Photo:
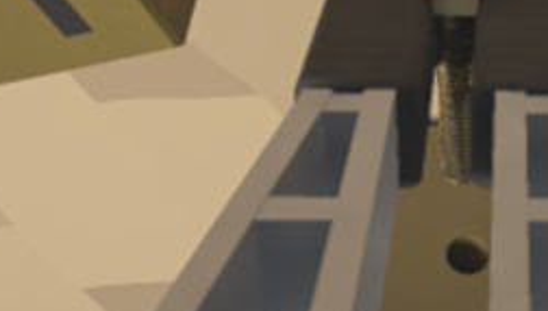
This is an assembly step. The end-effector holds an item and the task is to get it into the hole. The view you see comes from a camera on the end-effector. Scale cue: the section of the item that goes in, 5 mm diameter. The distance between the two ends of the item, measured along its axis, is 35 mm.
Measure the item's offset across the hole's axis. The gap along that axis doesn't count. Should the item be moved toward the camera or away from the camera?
away from the camera

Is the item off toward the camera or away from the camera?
toward the camera

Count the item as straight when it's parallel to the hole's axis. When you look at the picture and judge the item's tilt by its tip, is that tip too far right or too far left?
The tip is too far right.

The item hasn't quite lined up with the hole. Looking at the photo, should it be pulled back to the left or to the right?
It should be pulled back to the right.

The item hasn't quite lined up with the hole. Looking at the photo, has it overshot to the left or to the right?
It has overshot to the left.

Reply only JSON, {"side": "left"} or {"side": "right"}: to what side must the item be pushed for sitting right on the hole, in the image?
{"side": "right"}
